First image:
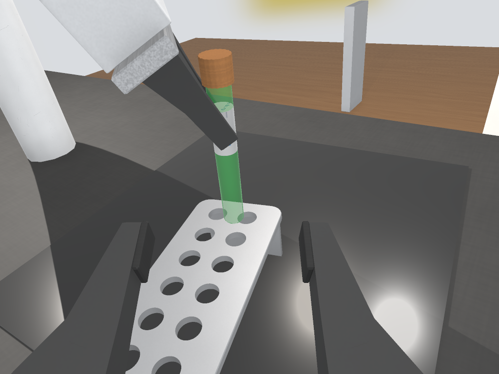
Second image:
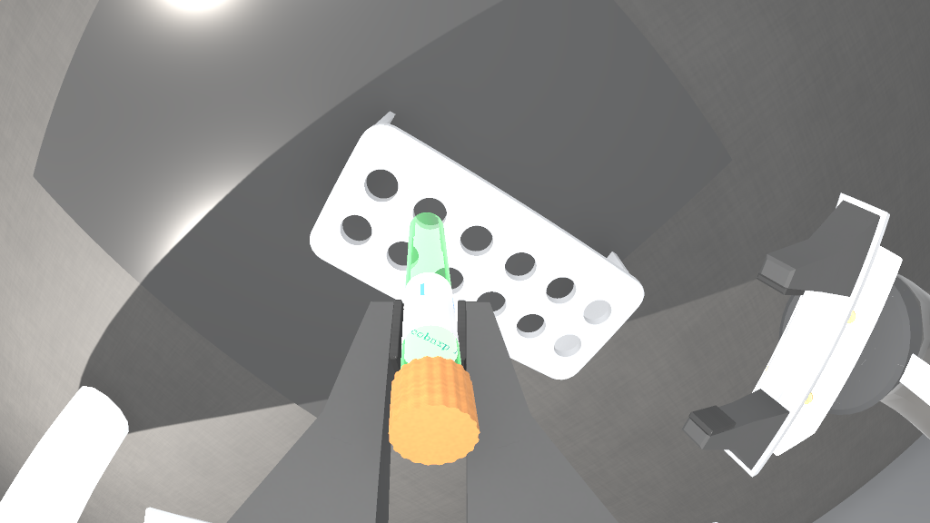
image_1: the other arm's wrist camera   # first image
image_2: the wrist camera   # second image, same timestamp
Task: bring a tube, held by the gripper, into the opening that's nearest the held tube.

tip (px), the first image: [234, 217]
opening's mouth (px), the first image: [235, 239]
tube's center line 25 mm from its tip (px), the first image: [230, 184]
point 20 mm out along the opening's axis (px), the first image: [231, 213]
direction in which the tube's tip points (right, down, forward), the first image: [0.06, 0.79, 0.61]
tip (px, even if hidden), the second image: [426, 227]
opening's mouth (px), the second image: [429, 213]
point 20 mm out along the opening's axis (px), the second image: [426, 234]
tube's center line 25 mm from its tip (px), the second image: [427, 257]
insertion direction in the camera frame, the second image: [0.00, -0.44, 0.90]
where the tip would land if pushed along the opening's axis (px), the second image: [429, 210]
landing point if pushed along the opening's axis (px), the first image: [237, 238]
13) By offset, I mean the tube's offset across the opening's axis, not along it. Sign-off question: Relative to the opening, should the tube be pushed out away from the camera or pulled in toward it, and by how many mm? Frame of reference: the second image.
Out away from the camera, 1.2 mm
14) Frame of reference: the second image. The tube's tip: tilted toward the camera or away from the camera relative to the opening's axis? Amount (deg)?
2.6 degrees away
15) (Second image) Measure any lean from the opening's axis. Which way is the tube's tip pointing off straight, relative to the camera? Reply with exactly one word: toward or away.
away
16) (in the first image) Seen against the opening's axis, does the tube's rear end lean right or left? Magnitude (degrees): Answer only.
2.2 degrees right
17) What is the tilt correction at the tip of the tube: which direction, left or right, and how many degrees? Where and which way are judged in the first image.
Right, 2.2°
